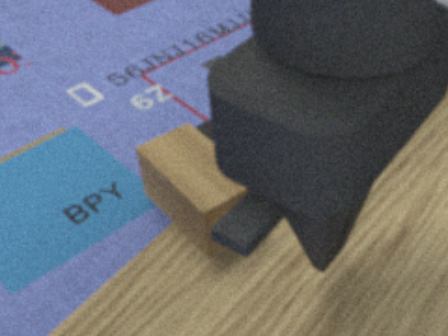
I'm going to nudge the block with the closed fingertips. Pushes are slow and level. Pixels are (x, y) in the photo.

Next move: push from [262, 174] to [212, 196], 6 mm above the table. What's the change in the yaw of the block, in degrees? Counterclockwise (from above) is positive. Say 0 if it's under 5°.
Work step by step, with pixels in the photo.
In the photo, it goes mostly left.
The center of mass is at [198, 188]. Projected to the push's height, it's at [200, 202].
The push's line passes through the center of mass.
Pushing left, through the center of mass, slides it with almost no turn.
Answer: 0
